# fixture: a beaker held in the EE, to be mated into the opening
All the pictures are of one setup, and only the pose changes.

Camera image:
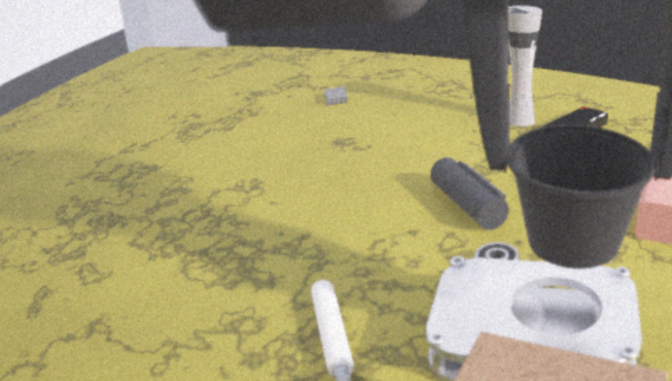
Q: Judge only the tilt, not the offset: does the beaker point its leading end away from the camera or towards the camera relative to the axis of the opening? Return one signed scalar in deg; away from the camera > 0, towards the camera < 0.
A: 2

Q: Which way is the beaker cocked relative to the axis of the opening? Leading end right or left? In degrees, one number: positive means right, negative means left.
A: 0

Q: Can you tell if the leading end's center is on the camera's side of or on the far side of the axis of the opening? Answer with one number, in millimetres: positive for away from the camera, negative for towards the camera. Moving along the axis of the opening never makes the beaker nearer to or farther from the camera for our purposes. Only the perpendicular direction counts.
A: -1.1
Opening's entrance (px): (556, 304)
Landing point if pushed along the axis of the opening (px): (568, 307)

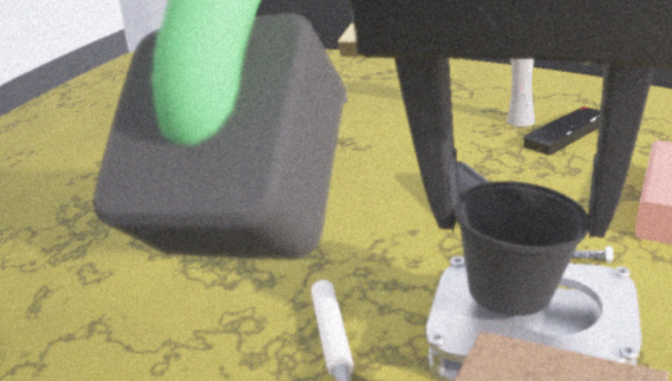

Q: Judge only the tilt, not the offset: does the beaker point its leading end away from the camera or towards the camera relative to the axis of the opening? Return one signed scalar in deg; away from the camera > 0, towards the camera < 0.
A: -2

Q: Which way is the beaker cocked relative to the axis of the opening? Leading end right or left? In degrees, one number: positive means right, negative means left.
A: -6

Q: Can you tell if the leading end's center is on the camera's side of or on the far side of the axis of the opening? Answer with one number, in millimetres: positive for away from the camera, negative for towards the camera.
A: 2.2
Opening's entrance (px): (556, 304)
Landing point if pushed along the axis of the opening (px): (510, 298)

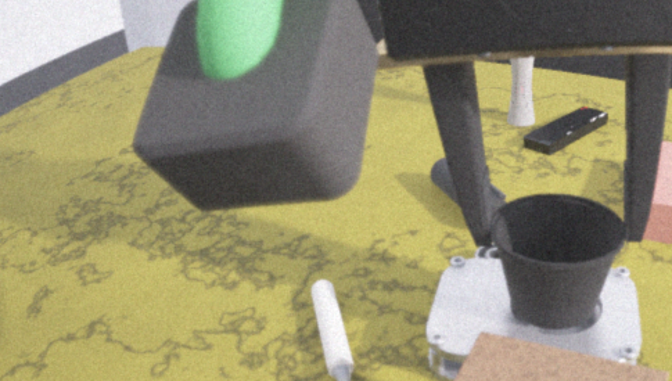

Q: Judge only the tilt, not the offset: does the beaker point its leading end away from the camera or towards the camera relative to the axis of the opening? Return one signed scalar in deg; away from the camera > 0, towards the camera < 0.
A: 0

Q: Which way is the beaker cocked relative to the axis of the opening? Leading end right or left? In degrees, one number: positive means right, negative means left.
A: 0

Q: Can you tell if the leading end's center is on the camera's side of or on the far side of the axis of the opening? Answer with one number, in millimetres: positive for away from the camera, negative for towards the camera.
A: 0.6
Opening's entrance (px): (556, 304)
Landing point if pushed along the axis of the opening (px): (553, 303)

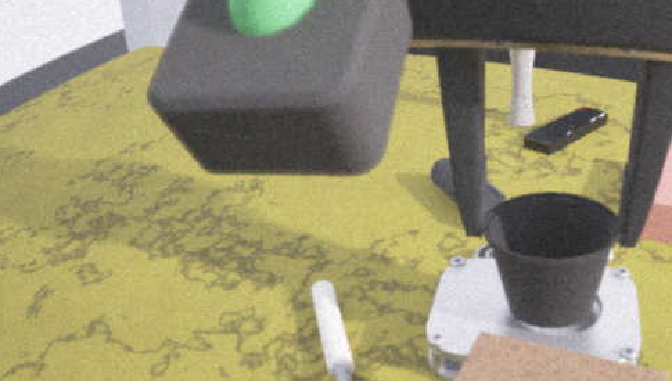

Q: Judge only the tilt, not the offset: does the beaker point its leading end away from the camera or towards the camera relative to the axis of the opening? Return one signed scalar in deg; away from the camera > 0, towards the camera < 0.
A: -1

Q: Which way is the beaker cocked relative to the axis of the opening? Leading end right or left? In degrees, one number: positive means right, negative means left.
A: 2

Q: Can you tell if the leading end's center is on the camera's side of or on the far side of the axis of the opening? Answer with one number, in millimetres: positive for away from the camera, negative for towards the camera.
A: -2.0
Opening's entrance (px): (556, 304)
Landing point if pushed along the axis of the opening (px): (550, 307)

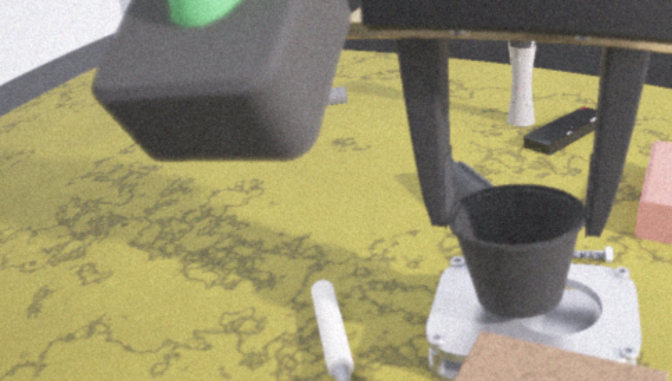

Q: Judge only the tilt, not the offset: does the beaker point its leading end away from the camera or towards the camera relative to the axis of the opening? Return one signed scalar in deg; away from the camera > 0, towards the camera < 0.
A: -3

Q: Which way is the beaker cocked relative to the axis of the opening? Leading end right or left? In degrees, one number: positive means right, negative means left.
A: 3

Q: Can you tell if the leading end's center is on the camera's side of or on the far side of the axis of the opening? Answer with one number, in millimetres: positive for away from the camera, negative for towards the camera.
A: -1.3
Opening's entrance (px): (556, 304)
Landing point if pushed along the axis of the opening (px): (519, 304)

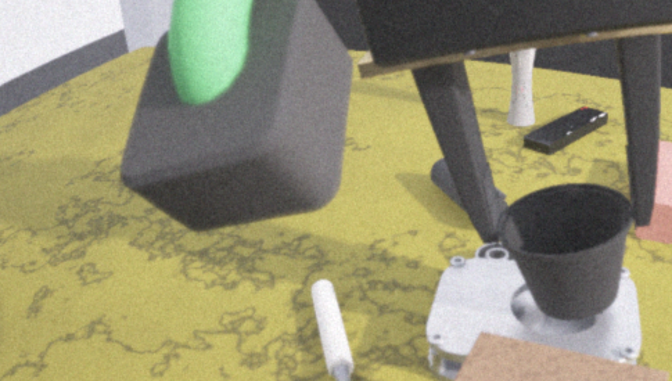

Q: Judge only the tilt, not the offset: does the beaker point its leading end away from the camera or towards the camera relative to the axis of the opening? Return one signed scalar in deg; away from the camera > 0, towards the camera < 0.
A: 2

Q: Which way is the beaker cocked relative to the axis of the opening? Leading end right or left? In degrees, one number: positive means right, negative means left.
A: 11

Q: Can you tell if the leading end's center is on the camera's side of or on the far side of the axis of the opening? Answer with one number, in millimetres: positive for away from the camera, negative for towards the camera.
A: 2.8
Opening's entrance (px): (556, 304)
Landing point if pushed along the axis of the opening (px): (575, 301)

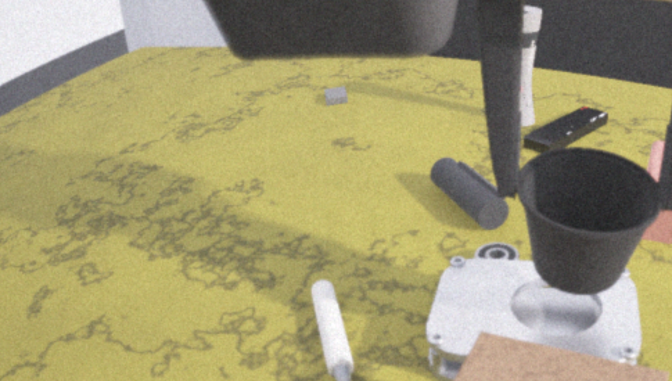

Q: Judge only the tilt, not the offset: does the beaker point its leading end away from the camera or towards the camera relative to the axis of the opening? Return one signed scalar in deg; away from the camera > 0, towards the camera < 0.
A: 8

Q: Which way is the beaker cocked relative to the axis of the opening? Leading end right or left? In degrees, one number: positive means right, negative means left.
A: -3

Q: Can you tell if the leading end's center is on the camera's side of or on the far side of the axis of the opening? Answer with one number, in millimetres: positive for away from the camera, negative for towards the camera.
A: -1.1
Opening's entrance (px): (556, 304)
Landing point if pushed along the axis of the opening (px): (573, 307)

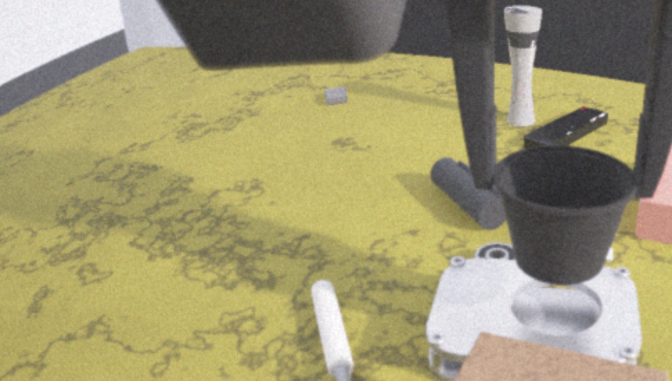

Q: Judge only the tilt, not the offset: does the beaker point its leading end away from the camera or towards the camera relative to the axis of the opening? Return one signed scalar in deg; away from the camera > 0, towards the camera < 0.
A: 0

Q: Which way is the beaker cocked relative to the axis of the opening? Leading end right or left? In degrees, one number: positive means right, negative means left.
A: 0

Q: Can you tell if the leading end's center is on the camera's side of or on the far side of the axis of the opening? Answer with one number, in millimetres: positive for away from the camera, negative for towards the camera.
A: 0.0
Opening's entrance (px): (556, 304)
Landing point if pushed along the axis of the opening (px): (556, 304)
